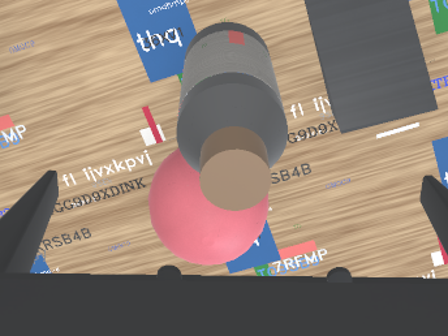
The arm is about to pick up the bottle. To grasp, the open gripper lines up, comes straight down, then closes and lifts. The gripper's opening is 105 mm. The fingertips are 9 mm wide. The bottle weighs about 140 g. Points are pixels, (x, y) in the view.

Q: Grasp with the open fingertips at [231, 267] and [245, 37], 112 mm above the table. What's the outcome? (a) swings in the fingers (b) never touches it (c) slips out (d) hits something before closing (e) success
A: e
